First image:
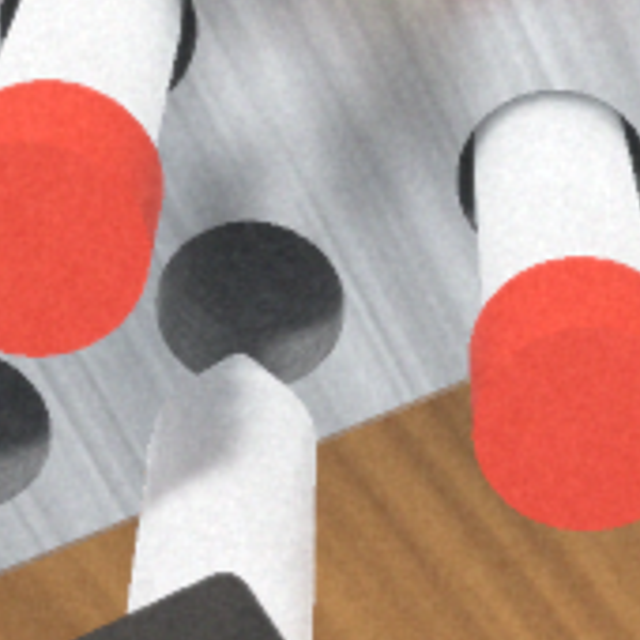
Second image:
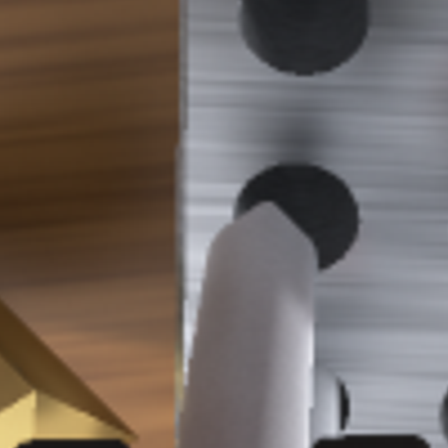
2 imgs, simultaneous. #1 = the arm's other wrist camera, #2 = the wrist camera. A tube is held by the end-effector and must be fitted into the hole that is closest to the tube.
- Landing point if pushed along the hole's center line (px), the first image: (241, 351)
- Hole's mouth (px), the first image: (250, 307)
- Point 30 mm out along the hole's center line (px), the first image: (227, 508)

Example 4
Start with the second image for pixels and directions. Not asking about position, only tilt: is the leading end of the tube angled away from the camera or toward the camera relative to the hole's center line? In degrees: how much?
Toward, 1°
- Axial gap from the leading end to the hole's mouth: 3.2 mm
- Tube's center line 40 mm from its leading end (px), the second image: (244, 423)
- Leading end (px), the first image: (238, 371)
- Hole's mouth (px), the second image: (296, 219)
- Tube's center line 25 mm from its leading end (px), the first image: (225, 543)

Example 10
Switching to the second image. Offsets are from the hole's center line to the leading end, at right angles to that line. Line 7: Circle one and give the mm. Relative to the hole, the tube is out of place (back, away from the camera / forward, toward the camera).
Forward, toward the camera, 2.3 mm

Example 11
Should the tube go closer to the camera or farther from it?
Farther
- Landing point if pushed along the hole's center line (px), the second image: (268, 200)
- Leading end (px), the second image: (267, 213)
